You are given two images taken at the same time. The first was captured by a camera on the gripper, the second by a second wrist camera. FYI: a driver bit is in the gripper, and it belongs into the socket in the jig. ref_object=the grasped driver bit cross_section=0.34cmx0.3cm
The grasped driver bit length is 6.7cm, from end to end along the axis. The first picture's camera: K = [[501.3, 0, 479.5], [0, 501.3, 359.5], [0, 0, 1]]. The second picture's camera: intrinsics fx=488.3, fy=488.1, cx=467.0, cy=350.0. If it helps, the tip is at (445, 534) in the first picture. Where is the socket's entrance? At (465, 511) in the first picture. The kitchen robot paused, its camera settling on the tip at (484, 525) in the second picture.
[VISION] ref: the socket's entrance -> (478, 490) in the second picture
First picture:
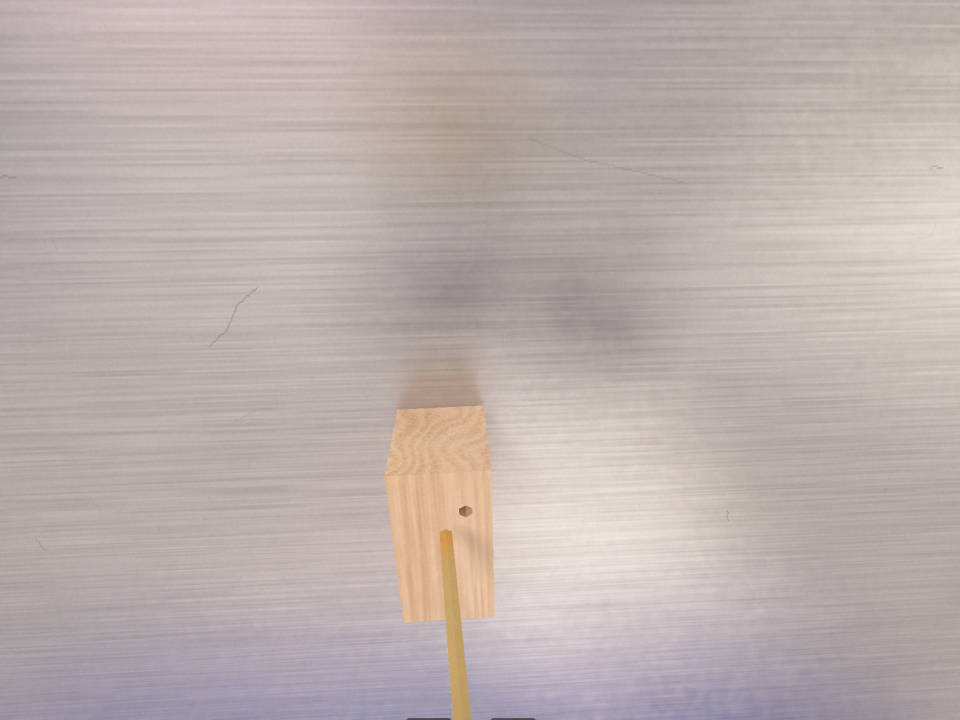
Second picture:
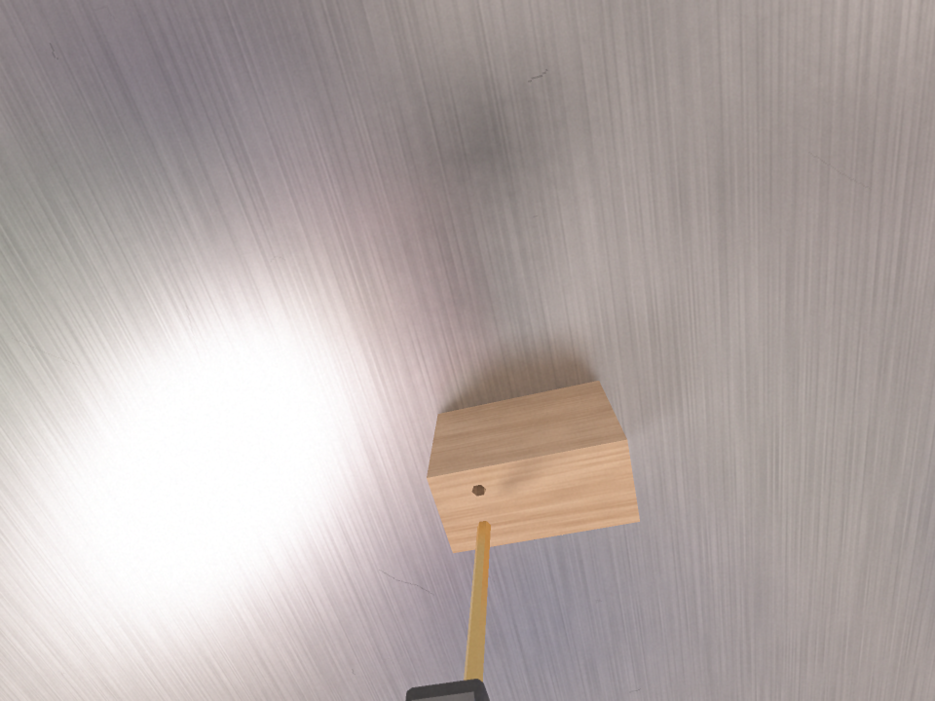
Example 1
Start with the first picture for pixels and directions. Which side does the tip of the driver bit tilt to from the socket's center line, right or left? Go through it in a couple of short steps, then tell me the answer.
Tip at (445, 534)
30 mm back along its center line: (455, 646)
If it were straight, that would be at (444, 651)
The difference has a component of 11.3 px right
At about 5.37 px/mm, that's 11.3 / 5.37 = 2.1 mm
Its tail end leans asin(2.1 / 30) = 4° that way, so its tip points left
Final answer: Left
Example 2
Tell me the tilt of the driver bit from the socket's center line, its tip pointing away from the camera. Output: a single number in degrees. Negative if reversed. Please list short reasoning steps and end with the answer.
If it were straight, the driver bit would be seen about 43° from end-on
It's seen about 42° from end-on
Its tail end leans 43 - 42 = 1° towards the camera, so its tip points away from the camera
Final answer: 1
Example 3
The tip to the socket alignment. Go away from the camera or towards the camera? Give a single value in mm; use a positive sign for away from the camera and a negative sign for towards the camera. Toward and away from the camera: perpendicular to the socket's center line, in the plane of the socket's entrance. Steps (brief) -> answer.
The first picture: tip at (445, 534), socket at (465, 511)
The second picture: tip at (484, 525), socket at (478, 490)
Let g be the gap along the axis, d the offset away from the first picture's camera, and s the offset to the right in the first picture
s ≈ -5.0 mm
In the first picture it looks 5.0 mm out along the axis: 0.66 g + 0.75 d + 0.02 s = 5.0
In the second picture it looks 1.5 mm across the axis (right is positive): 0.98 d - 0.22 s = 1.5
Solving: g = 7.3 mm, d = 0.4 mm
Final answer: -0.4
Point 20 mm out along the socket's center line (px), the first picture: (468, 574)
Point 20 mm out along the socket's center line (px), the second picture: (477, 549)
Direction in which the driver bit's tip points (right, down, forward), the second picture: [0.08, -0.33, 0.94]
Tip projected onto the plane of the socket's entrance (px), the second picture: (484, 505)
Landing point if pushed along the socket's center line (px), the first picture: (446, 513)
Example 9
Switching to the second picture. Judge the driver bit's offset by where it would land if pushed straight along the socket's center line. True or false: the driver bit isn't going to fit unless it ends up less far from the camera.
True
